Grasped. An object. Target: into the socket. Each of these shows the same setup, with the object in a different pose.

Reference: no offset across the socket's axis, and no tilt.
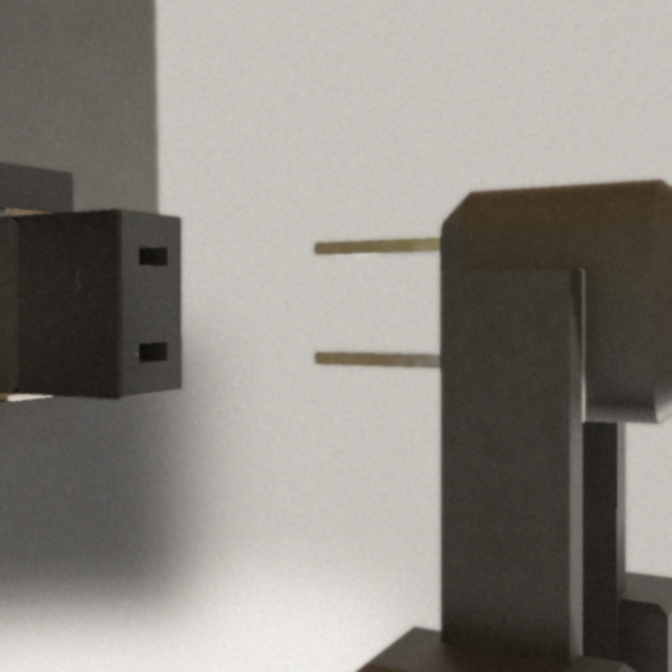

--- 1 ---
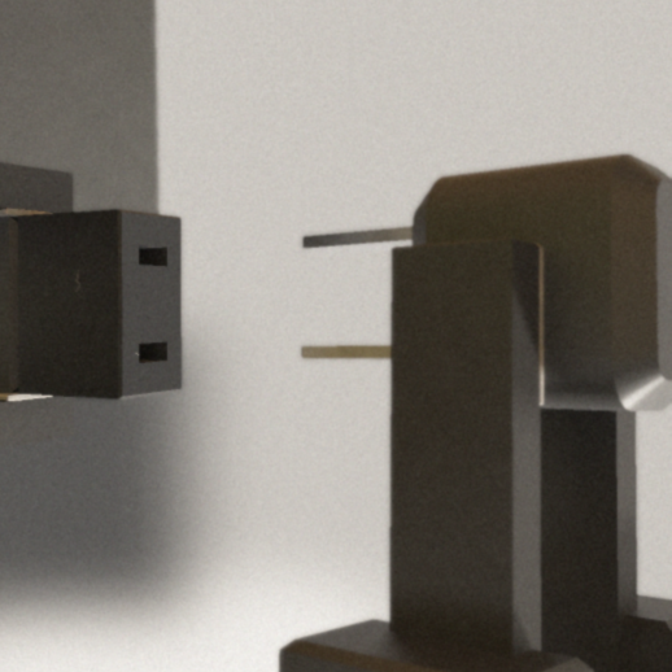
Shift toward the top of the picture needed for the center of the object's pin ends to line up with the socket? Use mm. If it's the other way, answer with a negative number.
-0.5
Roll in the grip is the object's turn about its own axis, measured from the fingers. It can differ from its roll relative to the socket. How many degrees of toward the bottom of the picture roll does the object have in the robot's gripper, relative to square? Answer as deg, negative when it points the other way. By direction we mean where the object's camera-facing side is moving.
0
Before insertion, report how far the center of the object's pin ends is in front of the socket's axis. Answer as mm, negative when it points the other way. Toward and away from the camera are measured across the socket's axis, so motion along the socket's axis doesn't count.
+1.6
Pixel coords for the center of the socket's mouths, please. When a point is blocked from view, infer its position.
(153, 304)

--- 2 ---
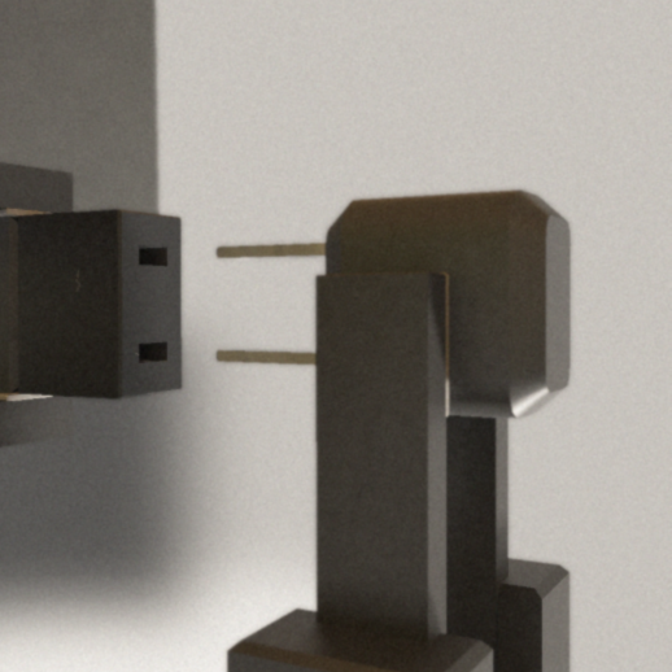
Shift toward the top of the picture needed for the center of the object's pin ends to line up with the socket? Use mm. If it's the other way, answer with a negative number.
0.0
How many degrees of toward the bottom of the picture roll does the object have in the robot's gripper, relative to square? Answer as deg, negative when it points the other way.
0
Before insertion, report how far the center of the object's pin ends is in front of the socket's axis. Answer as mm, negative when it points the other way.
+0.4
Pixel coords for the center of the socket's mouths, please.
(153, 304)

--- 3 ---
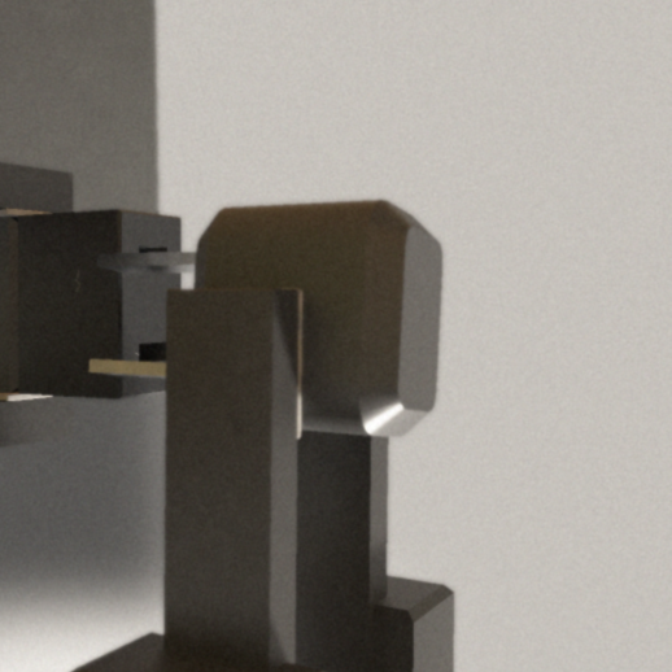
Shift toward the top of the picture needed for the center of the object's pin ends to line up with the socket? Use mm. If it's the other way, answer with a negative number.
+1.4
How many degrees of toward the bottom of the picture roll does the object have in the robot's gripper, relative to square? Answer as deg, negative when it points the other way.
-7
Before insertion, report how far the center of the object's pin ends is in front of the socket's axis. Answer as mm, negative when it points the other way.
+12.5
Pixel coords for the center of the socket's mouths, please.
(153, 304)
